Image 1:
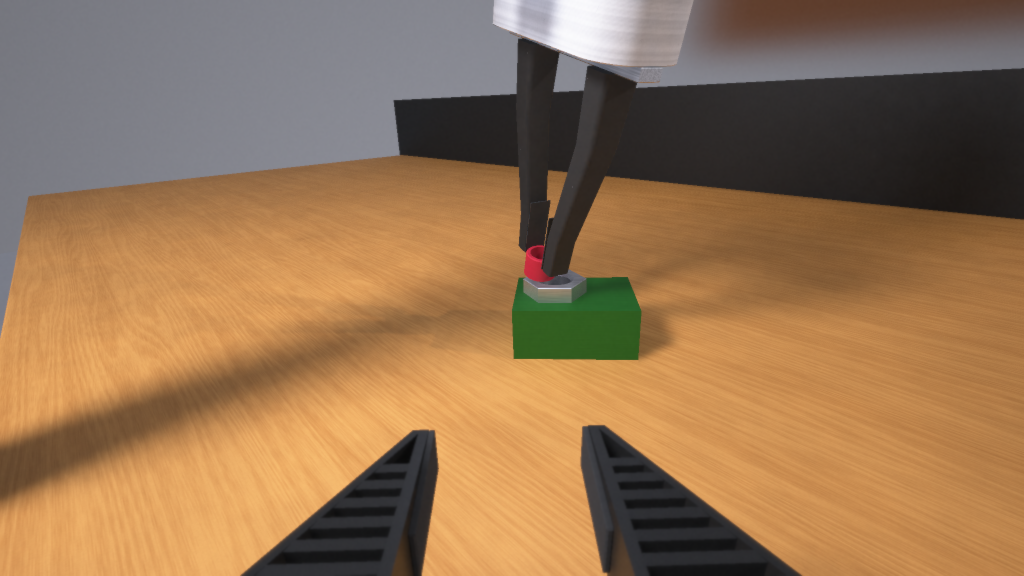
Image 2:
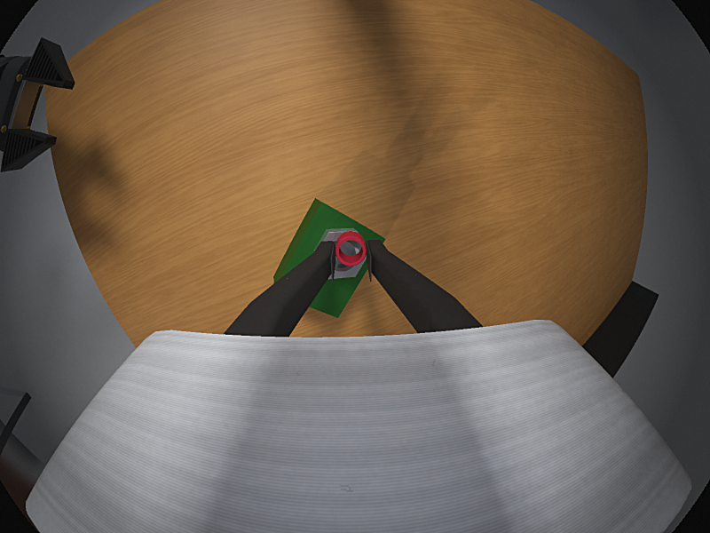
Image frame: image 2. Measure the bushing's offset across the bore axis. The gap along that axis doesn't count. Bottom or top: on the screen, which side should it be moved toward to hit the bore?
bottom
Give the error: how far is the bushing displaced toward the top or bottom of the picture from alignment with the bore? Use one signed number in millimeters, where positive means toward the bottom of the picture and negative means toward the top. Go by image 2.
-8.6 mm
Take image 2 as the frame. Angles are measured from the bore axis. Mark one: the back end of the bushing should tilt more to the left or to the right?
right
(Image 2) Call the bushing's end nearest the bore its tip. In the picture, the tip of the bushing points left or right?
right
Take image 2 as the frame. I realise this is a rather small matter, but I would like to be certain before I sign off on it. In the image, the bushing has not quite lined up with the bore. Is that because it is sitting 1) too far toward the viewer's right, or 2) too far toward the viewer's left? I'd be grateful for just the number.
1
